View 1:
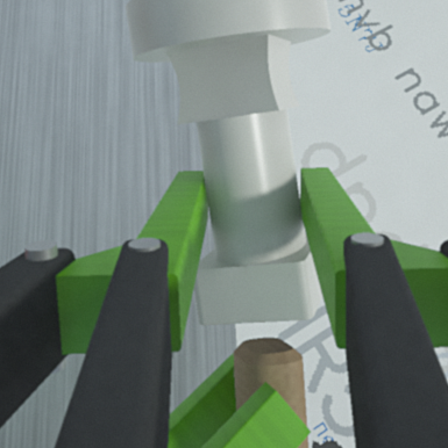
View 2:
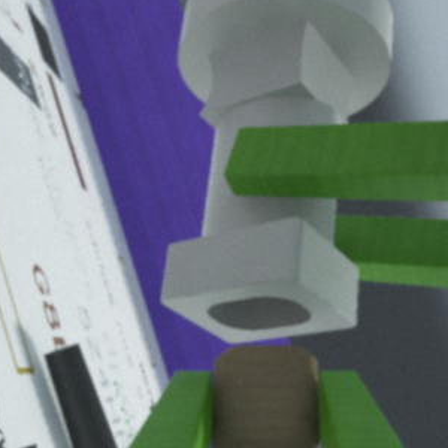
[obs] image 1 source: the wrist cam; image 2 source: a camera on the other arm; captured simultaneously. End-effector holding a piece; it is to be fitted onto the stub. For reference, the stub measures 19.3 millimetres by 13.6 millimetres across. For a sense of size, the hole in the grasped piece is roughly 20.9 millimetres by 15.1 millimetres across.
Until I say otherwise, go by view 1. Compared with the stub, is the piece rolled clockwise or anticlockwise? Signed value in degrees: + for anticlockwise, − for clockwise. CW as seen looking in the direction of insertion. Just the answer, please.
-32
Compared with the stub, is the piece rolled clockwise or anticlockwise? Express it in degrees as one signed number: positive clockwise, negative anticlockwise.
32
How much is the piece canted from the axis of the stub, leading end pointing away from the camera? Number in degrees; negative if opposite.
7
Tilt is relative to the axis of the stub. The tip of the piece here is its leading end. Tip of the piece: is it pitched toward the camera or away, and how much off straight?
Away, 7°
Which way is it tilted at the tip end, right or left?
right
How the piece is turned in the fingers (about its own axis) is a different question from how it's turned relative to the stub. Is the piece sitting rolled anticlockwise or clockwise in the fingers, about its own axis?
Clockwise
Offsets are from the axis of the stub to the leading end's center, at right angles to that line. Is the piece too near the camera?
No
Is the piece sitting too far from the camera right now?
Yes
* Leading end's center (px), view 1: (269, 299)
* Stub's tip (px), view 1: (266, 345)
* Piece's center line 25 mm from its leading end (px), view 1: (253, 194)
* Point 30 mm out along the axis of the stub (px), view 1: (258, 213)
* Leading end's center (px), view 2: (258, 314)
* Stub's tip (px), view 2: (265, 356)
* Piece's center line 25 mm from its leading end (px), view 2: (269, 203)
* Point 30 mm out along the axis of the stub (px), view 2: (265, 224)
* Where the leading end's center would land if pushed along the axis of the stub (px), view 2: (258, 359)
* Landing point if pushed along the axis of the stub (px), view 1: (271, 342)
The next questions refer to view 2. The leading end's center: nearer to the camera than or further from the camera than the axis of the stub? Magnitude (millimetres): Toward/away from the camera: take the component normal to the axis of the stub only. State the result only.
1.7 mm further
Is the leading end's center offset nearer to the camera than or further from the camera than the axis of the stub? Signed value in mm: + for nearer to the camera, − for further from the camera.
-1.7
